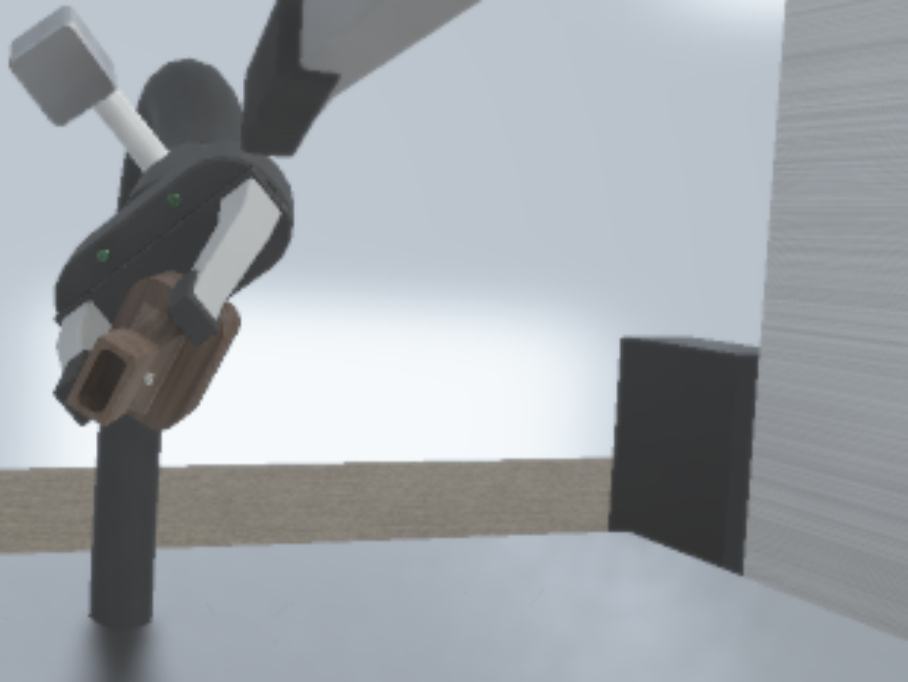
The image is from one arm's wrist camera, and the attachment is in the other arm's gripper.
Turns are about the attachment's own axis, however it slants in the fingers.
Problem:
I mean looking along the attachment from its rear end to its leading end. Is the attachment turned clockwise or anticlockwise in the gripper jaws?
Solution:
clockwise
